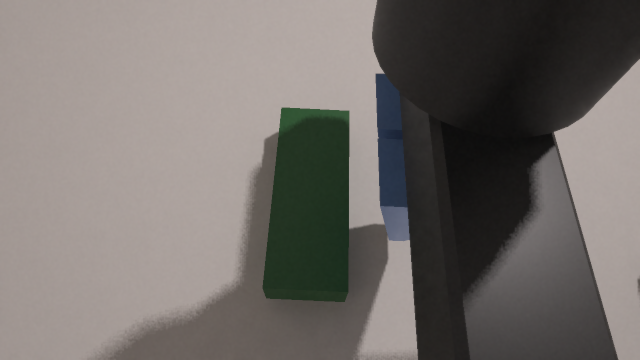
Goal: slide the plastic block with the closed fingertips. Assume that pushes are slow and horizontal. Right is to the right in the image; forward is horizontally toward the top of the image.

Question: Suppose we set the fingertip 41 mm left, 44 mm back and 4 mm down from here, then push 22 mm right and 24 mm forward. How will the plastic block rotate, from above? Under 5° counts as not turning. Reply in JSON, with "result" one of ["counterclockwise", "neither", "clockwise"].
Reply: {"result": "counterclockwise"}
